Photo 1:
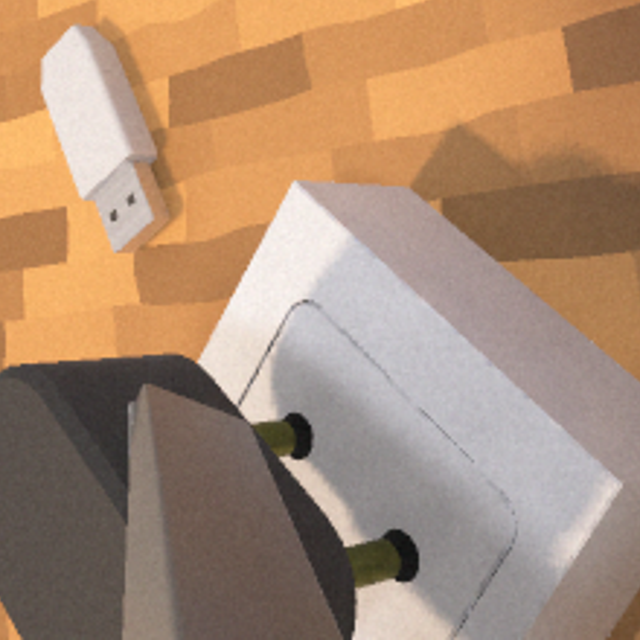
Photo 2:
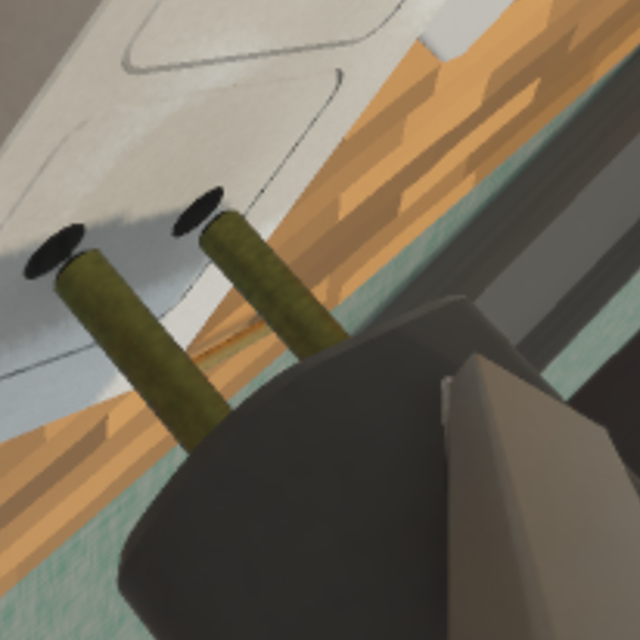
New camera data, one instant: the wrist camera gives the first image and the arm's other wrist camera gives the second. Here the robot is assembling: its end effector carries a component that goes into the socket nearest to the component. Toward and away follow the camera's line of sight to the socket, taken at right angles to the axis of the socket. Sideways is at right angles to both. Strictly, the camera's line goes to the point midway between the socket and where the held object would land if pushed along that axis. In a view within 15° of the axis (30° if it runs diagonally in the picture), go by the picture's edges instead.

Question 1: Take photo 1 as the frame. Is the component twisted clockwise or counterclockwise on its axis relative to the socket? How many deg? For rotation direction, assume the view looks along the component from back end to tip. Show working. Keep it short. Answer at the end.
Across its tip, its midline runs from (274, 425) to (399, 573)
Matched to the socket, that would run from (274, 425) to (399, 573)
So it's rolled about 0°
Answer: 0°

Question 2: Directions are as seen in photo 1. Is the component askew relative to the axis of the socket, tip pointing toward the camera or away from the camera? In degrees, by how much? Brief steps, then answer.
If it were straight, the component would be seen about 40° from end-on
It's seen about 40° from end-on
Its back end leans 40 - 40 = 0°
Answer: 0°

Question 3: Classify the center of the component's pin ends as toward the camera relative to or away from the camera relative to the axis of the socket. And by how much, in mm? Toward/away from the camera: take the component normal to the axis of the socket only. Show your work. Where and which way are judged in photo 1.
Photo 1: tip at (333, 495), socket at (345, 493)
Photo 2: tip at (148, 244), socket at (130, 230)
Let g be the gap along the axis, d the offset away from photo 1's camera, and s the offset downward in photo 1
s ≈ 0.0 mm
In photo 1 it looks 1.4 mm out along the axis: 0.63 g + 0.77 d = 1.4
In photo 2 it looks 1.7 mm out along the axis: 0.94 g + 0.03 d - 0.34 s = 1.7
Solving: g = 1.8 mm, d = 0.3 mm
Answer: away, 0.3 mm
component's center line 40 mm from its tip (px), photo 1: (80, 546)
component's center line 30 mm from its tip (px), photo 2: (403, 540)
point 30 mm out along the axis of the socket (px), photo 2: (382, 524)
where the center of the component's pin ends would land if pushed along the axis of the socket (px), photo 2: (134, 227)
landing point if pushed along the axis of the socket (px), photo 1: (342, 493)
